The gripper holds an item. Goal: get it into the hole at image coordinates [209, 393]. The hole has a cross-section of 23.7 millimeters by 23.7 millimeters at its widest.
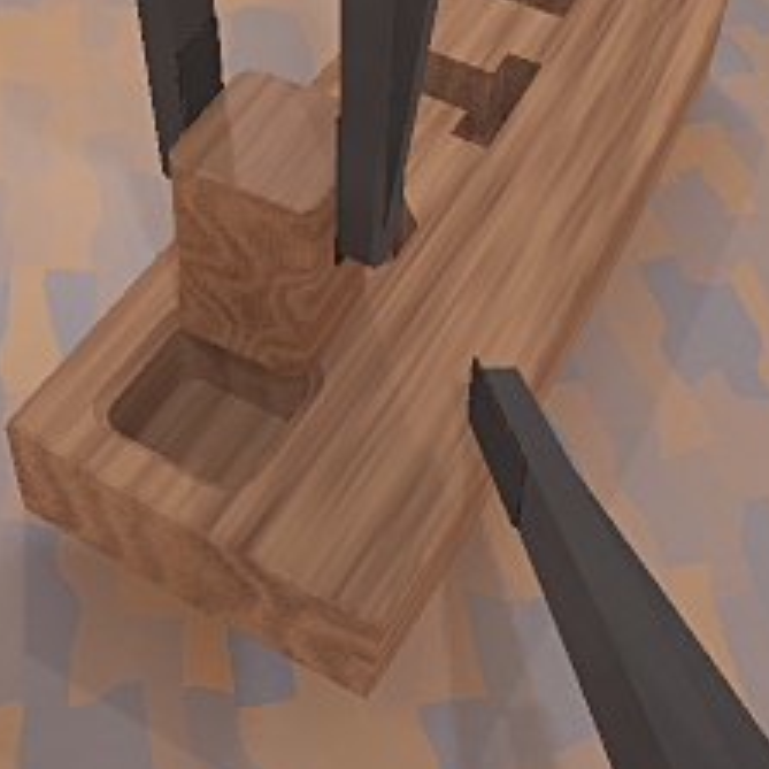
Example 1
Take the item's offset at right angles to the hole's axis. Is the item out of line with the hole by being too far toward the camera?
No
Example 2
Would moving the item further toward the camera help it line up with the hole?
Yes
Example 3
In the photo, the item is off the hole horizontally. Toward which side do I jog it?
The left side
